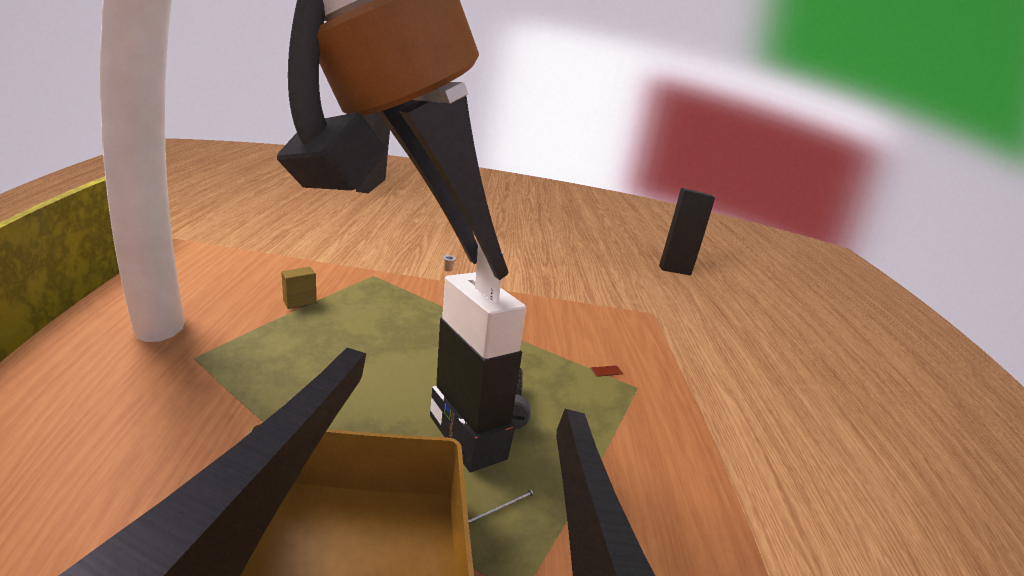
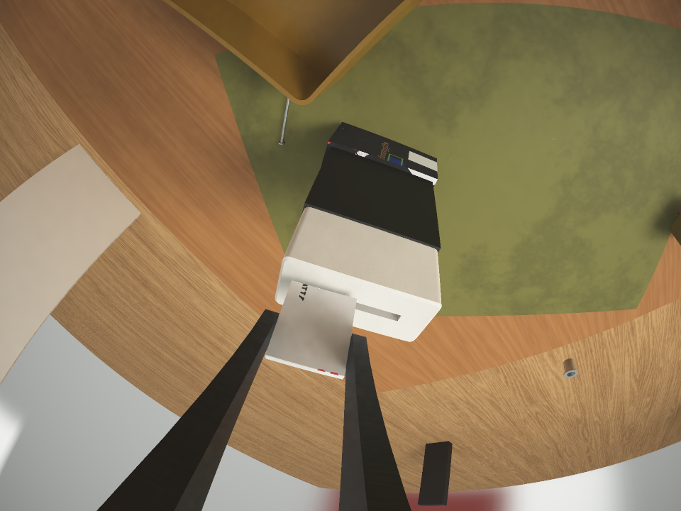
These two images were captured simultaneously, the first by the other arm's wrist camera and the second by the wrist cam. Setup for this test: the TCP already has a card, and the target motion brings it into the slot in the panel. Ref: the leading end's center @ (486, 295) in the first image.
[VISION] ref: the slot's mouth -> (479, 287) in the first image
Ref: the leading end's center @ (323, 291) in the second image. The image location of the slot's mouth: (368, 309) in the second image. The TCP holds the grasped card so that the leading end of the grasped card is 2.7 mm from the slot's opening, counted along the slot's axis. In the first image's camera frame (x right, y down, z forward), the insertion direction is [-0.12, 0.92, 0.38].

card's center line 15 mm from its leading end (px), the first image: (488, 272)
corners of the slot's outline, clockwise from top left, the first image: (467, 280), (472, 279), (492, 294), (487, 295)
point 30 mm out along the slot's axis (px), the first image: (484, 243)
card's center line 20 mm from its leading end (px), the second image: (312, 336)
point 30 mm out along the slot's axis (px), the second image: (358, 379)
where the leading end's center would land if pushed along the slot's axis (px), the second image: (325, 285)
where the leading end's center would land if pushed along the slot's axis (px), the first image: (486, 299)
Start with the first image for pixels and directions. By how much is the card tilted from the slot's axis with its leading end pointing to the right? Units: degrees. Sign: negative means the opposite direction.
1.6
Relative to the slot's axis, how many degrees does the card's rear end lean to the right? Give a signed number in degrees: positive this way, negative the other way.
-1.6
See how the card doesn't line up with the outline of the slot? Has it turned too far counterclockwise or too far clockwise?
counterclockwise
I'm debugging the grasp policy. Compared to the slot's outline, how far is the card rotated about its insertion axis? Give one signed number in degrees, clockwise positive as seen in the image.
-2.3°
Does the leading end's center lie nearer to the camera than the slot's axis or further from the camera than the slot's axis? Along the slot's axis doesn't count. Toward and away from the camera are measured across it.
nearer
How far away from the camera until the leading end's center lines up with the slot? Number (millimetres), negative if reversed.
18.7
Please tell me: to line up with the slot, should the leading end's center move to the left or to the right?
left
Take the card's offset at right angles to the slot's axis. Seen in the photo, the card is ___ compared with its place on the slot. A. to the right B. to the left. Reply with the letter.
A
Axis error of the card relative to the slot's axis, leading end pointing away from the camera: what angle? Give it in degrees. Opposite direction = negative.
1.2
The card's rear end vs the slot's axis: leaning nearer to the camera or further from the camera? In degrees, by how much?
1.2° nearer
